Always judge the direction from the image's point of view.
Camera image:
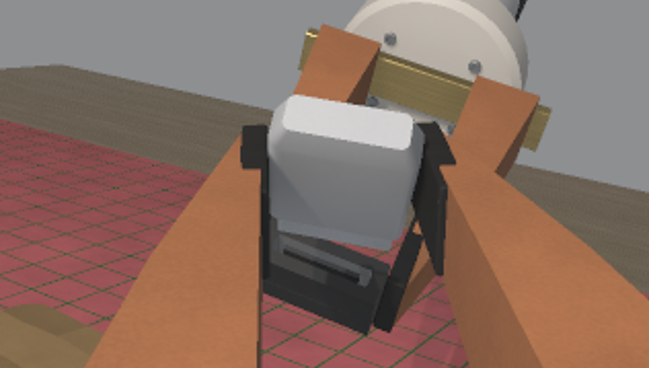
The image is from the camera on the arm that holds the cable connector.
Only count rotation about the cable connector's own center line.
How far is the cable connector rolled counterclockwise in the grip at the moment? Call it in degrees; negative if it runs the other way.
-13

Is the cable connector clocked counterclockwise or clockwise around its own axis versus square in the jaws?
Clockwise
